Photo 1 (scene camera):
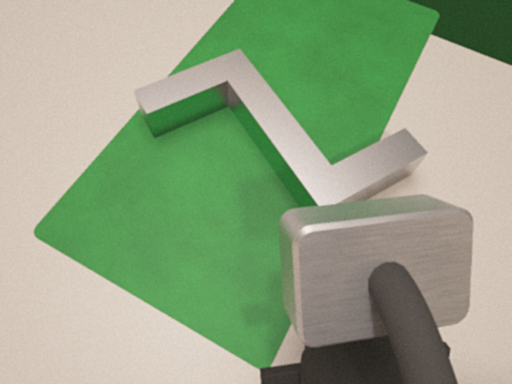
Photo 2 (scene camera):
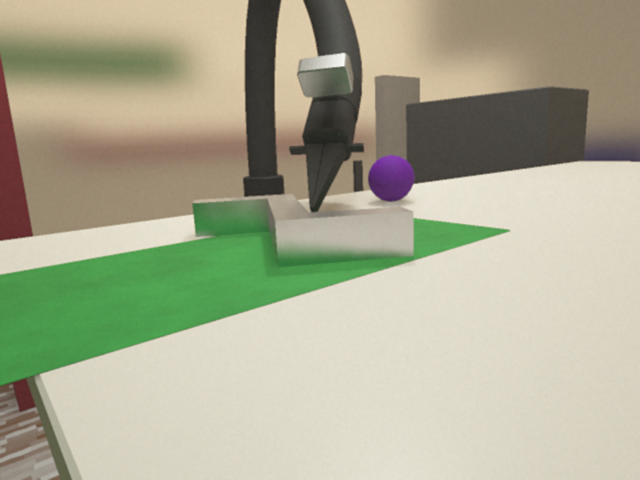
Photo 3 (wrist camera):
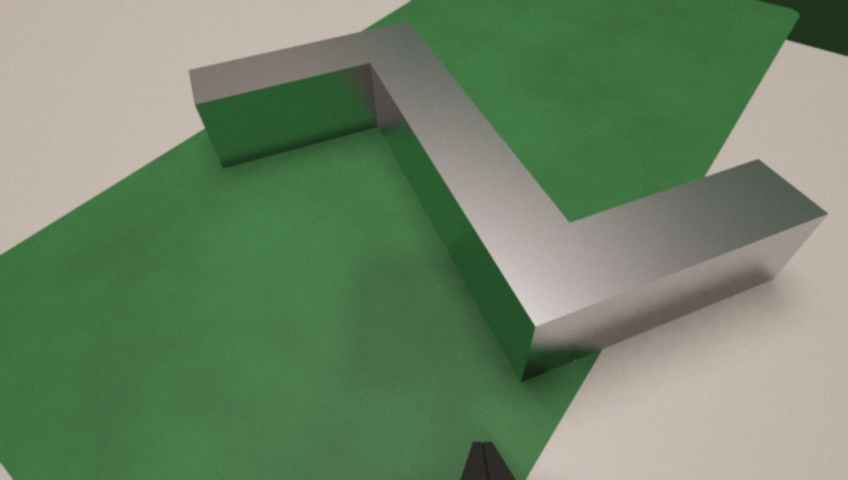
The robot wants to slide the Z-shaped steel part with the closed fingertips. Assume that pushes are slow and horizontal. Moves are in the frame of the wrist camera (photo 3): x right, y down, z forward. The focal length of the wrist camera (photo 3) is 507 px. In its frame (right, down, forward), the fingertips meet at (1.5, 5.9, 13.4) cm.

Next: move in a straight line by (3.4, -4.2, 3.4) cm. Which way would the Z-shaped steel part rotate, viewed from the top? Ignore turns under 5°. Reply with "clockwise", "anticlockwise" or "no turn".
anticlockwise
